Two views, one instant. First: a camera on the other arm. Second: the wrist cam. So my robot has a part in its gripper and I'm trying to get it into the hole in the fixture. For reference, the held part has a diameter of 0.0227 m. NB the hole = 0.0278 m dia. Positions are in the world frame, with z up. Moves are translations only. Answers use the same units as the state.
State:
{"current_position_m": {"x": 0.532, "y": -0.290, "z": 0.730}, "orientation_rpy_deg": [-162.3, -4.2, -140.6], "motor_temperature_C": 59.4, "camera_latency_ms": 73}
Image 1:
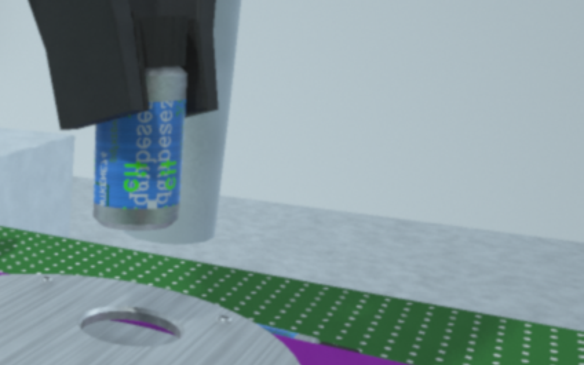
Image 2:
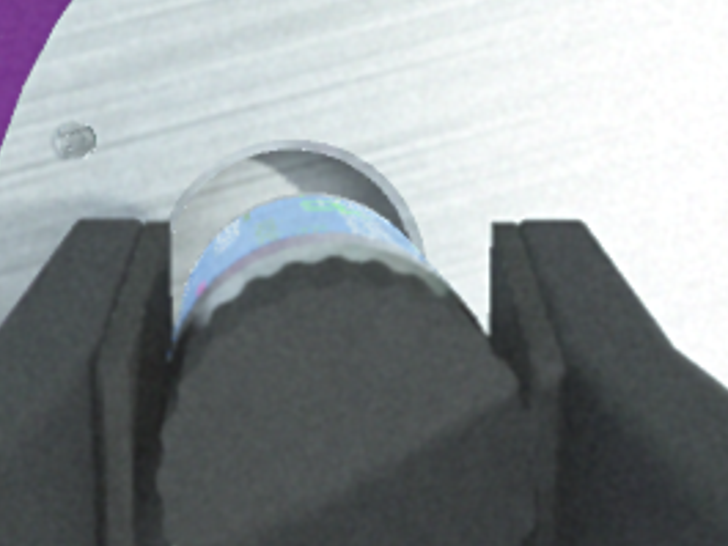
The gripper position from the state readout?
{"x": 0.532, "y": -0.290, "z": 0.730}
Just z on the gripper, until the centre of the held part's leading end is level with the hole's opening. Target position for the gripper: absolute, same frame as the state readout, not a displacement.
{"x": 0.532, "y": -0.290, "z": 0.700}
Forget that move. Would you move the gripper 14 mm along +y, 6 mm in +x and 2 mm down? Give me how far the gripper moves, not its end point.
{"x": 0.006, "y": 0.014, "z": -0.002}
